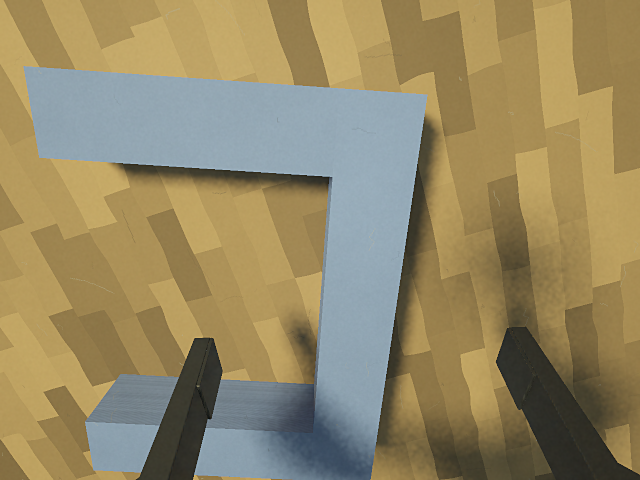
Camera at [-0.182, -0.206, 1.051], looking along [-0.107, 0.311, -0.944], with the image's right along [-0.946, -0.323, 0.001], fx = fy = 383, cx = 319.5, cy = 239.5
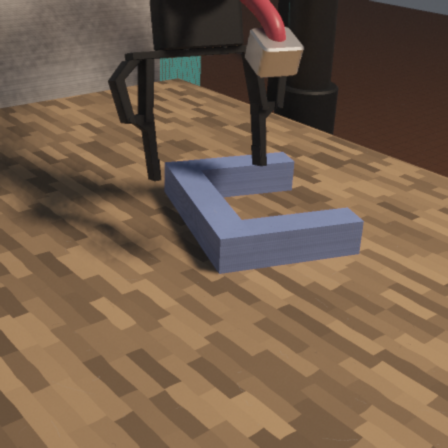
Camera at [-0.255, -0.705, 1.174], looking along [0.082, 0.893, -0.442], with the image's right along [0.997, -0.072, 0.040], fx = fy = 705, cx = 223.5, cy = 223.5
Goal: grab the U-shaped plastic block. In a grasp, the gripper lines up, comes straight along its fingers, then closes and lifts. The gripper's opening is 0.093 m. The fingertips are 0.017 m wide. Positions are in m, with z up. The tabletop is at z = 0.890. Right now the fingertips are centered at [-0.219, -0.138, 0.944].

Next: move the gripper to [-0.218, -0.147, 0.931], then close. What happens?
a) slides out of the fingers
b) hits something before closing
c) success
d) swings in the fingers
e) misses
e
